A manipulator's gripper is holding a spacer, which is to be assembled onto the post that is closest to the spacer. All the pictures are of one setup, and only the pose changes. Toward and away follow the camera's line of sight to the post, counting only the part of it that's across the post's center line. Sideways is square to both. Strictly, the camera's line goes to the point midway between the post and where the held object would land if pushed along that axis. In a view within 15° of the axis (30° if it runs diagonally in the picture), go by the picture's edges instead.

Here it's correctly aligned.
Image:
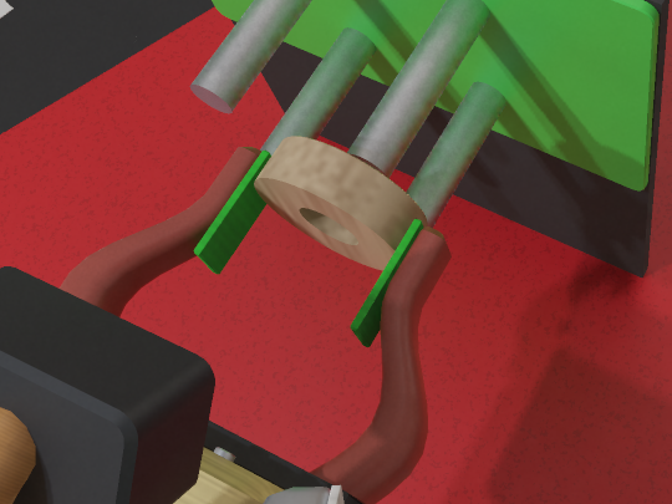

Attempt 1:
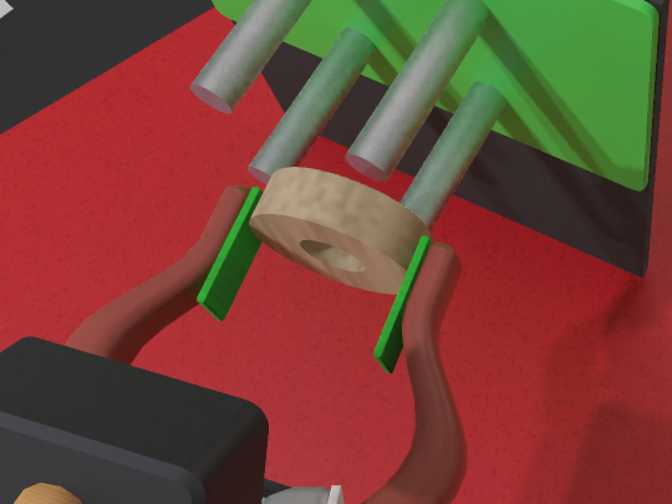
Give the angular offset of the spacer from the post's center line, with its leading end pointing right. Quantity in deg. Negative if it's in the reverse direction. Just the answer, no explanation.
-8
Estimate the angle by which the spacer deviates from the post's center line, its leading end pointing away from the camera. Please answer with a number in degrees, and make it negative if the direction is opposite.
4

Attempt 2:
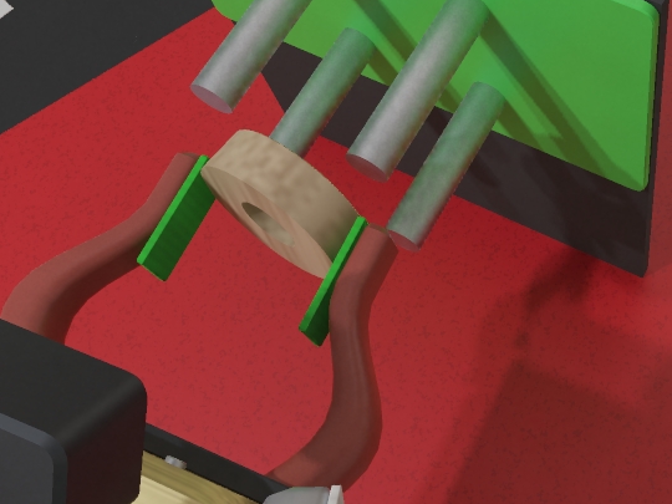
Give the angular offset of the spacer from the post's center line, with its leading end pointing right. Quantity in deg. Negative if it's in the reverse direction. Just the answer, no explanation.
8
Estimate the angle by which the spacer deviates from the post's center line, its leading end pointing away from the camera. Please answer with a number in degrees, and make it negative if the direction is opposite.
1
